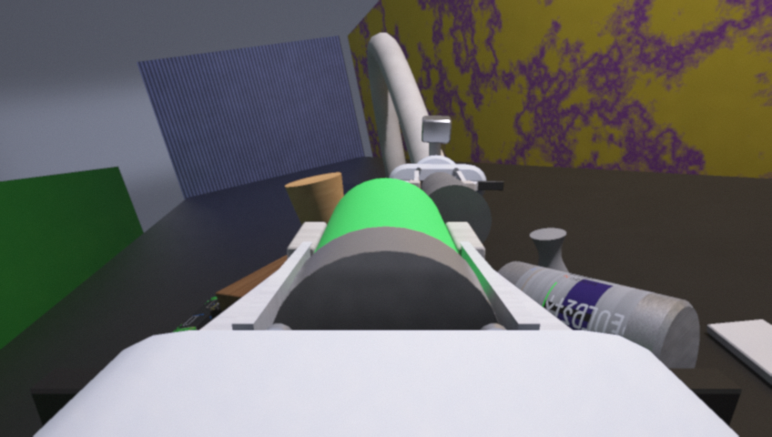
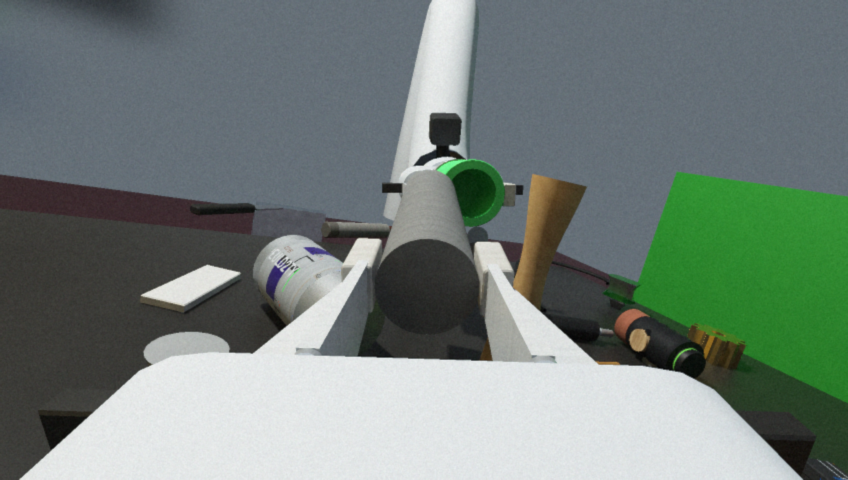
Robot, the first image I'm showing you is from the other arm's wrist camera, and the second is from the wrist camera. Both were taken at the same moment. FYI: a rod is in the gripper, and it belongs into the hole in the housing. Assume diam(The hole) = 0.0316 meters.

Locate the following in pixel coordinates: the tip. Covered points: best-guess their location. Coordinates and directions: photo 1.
(454,221)

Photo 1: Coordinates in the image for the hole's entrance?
(386,233)

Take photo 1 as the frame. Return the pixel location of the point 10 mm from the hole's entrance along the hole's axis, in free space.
(386,225)

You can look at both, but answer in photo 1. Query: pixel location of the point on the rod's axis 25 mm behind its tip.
(449,212)

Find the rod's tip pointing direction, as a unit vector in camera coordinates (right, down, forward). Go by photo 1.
[-0.10, 0.16, -0.98]

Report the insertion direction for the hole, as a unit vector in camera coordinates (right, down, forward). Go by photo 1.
[0.00, 0.30, -0.95]

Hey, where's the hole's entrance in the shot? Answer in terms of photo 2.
(472,193)

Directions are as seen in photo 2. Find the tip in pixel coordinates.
(429,195)

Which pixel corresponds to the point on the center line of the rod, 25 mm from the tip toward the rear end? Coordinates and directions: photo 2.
(429,204)

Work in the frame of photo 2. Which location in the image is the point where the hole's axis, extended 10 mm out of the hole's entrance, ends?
(475,194)

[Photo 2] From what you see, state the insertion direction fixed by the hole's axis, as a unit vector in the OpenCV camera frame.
[-0.08, -0.17, 0.98]

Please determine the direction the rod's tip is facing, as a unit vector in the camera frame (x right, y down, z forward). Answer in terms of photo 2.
[0.02, -0.31, 0.95]

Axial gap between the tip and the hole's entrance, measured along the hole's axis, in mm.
16.1 mm

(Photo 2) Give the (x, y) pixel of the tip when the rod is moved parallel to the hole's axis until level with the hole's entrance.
(427,193)

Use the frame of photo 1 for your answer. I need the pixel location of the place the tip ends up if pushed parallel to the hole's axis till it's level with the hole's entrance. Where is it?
(461,234)

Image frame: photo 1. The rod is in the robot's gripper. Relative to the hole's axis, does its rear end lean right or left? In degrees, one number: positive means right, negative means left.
3

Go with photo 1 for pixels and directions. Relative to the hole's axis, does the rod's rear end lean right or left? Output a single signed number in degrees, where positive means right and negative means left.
3

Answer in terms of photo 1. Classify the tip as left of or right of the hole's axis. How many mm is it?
27.5 mm right

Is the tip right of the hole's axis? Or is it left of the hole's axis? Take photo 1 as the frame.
Right

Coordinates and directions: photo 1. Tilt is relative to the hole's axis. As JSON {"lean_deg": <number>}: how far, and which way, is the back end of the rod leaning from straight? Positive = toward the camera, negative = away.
{"lean_deg": -9}

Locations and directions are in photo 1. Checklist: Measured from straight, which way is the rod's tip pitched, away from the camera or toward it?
The tip is pitched 9° toward the camera.

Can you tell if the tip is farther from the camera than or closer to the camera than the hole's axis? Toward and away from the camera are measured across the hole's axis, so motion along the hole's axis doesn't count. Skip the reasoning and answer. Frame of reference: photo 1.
Farther

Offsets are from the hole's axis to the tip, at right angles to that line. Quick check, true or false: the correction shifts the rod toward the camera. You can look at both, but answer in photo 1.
True

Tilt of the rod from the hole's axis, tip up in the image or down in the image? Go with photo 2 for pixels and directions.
Up

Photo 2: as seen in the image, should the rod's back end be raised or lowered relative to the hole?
it should be raised.
